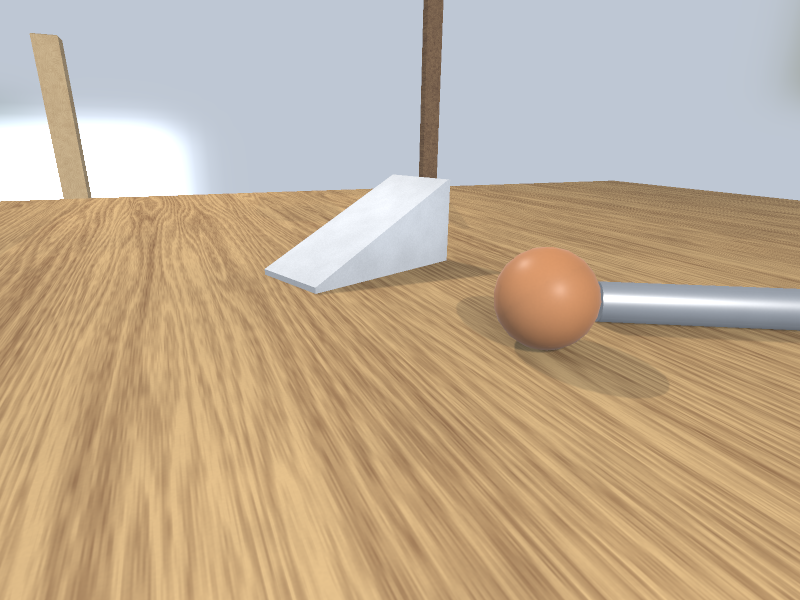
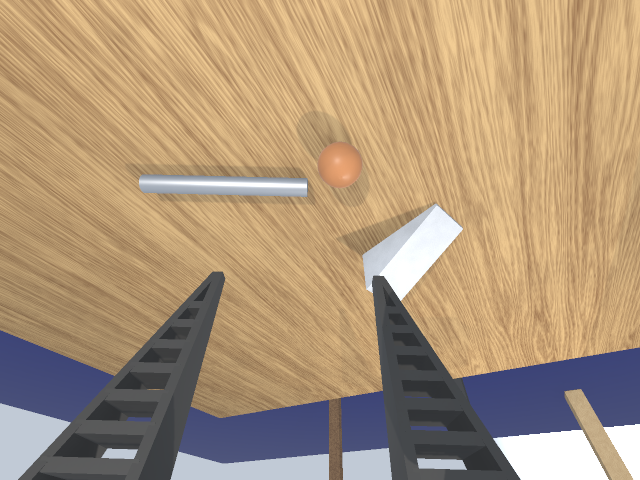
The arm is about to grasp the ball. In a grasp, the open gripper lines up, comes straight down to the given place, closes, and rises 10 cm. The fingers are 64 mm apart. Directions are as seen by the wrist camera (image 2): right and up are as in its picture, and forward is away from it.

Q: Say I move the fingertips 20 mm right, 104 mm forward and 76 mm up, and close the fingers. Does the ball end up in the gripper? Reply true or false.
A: true

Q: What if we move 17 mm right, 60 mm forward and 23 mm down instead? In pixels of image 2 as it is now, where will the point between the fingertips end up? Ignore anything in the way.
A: (332, 302)

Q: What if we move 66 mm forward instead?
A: (305, 264)

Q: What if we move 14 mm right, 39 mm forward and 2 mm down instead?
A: (329, 272)

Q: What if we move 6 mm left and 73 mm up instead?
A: (285, 108)

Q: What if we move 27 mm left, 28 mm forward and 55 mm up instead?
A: (250, 165)

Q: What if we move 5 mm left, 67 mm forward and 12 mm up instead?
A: (297, 245)

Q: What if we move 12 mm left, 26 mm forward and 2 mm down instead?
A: (278, 274)
